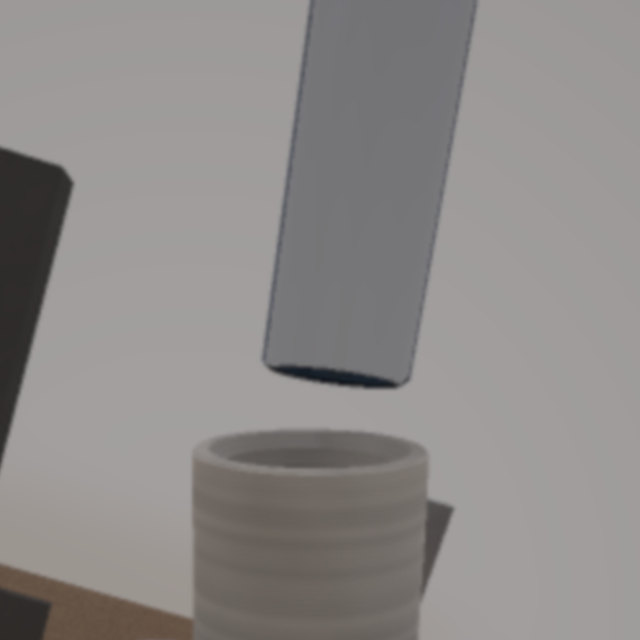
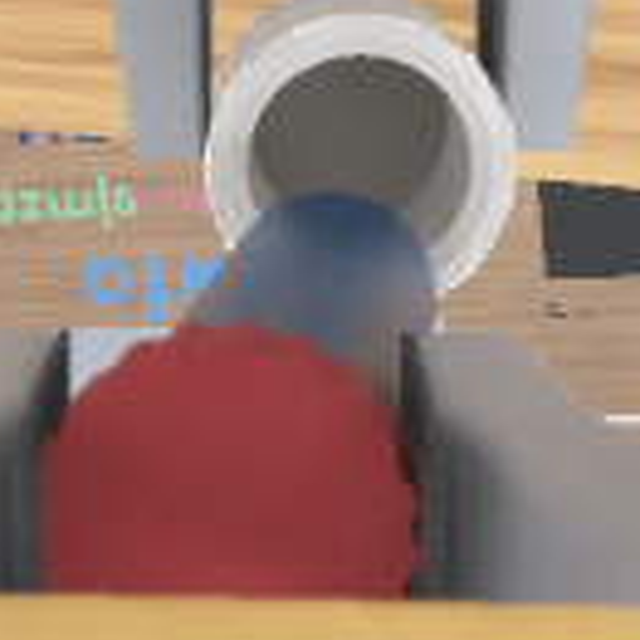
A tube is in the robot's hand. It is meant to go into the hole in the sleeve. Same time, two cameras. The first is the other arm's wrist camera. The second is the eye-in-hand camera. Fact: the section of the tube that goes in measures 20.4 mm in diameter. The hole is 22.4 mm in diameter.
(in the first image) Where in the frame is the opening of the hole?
x=309, y=448

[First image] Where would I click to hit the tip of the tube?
x=334, y=376

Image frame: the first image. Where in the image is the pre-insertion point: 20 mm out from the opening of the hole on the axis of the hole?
x=314, y=289

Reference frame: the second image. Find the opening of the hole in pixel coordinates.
x=359, y=169

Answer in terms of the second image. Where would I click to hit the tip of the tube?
x=331, y=293

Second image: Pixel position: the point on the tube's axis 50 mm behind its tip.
x=267, y=430

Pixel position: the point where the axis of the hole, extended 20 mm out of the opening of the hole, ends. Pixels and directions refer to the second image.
x=368, y=201

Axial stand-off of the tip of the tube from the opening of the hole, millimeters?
7.9 mm

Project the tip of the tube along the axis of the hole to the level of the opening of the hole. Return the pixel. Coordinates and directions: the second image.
x=328, y=277

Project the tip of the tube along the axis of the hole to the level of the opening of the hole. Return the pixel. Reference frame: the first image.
x=332, y=434

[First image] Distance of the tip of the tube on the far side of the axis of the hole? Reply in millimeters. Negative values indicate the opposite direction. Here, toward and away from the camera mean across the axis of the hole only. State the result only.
+11.0

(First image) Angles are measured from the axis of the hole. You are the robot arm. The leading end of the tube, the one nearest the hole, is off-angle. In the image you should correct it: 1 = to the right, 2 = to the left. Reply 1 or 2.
1

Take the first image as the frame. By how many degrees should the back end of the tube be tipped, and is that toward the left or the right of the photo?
7°, toward the left.
